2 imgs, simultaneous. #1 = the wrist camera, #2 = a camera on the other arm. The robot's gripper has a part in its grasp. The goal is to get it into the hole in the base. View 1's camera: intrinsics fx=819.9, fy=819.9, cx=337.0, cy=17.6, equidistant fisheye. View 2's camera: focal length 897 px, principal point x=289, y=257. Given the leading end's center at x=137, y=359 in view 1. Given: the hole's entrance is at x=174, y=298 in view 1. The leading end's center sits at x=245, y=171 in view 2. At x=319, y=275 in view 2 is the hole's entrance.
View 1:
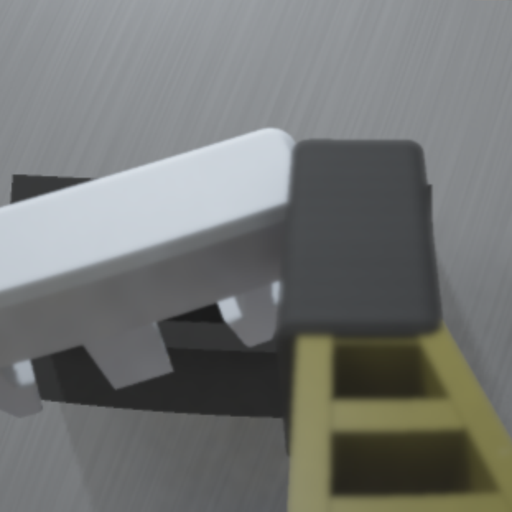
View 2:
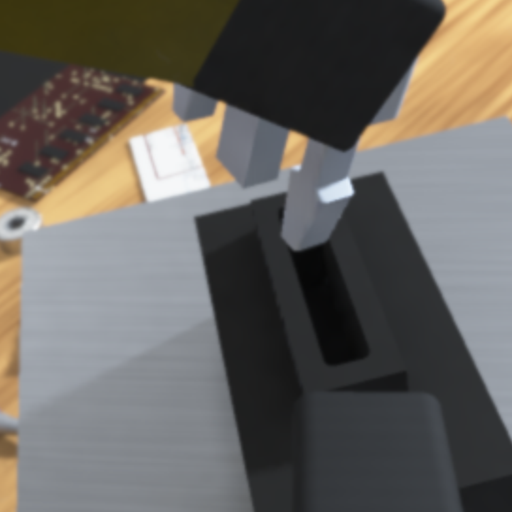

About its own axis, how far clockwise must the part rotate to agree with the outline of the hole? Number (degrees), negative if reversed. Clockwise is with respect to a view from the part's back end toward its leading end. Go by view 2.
23.0

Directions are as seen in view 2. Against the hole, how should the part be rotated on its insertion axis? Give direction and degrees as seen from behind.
Clockwise 23.0°

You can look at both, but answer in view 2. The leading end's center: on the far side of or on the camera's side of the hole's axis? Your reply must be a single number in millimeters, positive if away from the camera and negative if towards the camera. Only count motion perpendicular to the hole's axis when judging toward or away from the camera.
-1.3

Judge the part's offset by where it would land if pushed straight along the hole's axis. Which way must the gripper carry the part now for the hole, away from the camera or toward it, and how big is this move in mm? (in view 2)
Away from the camera, 1.3 mm.

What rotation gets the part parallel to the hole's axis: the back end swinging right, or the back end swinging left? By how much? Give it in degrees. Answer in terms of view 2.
left, 19.7 degrees

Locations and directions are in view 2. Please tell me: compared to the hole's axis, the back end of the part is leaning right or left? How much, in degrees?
right, 19.7 degrees

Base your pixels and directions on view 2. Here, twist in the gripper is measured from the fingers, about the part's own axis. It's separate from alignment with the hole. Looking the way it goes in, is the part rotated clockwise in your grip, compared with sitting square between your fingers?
No

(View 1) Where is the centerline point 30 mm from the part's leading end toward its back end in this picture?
x=85, y=261

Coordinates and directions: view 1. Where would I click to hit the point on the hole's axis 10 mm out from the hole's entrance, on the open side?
x=160, y=296

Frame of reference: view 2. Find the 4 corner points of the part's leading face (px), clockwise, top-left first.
x=170, y=108, x=203, y=101, x=329, y=240, x=294, y=251

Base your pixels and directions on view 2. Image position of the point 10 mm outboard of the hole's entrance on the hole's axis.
x=312, y=229

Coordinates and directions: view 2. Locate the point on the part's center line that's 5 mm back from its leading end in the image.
x=252, y=142

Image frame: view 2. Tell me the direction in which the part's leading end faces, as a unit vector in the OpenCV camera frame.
[-0.21, 0.71, 0.67]

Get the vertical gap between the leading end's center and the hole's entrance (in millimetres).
24.0 mm

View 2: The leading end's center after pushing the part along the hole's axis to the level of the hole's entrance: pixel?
x=271, y=290

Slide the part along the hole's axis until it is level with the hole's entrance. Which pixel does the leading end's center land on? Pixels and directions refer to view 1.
x=177, y=352
